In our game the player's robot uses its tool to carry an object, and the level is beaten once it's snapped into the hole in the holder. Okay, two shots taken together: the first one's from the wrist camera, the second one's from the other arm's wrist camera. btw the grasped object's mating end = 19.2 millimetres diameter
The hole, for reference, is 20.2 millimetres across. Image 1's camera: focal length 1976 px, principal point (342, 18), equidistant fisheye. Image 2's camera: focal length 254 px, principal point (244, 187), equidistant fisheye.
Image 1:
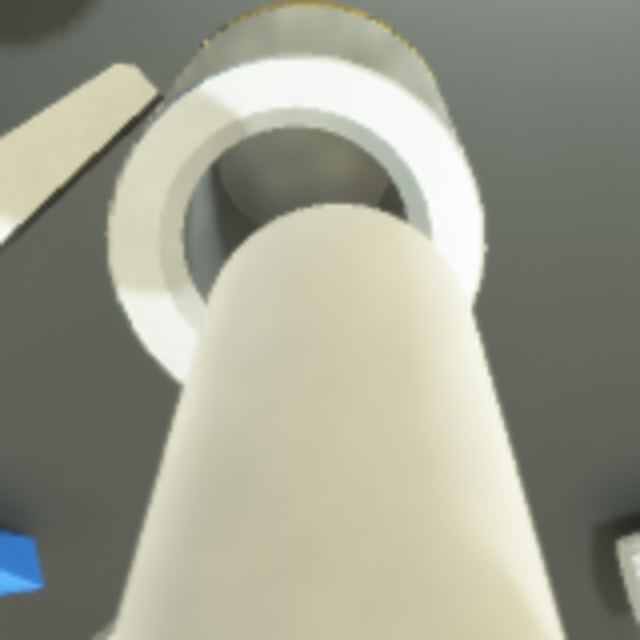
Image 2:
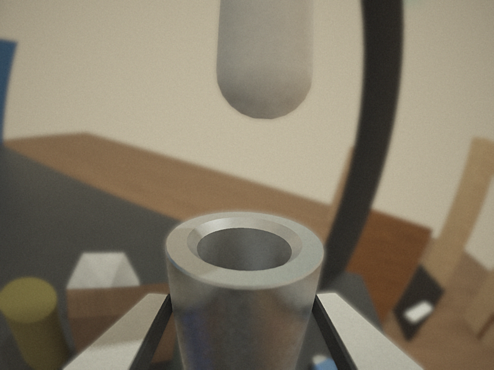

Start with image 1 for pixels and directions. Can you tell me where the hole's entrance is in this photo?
(295, 243)
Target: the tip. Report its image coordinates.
(338, 307)
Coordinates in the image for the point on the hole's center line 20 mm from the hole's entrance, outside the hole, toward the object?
(290, 294)
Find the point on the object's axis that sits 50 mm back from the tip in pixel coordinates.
(337, 533)
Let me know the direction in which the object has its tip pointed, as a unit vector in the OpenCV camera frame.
[0.00, -0.09, 1.00]
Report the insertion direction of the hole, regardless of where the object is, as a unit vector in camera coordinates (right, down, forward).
[0.00, -0.09, 1.00]
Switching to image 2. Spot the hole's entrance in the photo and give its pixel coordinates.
(244, 238)
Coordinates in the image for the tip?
(262, 119)
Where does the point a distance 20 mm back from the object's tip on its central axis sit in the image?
(266, 24)
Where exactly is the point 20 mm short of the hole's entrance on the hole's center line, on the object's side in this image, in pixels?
(249, 142)
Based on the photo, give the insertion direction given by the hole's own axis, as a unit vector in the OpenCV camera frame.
[-0.04, 0.96, 0.26]
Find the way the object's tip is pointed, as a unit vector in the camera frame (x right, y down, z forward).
[-0.04, 0.96, 0.26]
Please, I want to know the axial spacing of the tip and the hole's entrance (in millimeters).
24.5 mm
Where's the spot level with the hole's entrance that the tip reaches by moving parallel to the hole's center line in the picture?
(256, 233)
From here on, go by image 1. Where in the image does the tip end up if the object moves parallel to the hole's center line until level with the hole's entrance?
(338, 242)
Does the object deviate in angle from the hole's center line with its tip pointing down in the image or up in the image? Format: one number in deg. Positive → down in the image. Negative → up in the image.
0
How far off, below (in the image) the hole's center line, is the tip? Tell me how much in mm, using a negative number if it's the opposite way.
-0.1
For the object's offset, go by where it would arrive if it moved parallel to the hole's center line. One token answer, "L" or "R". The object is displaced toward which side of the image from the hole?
R
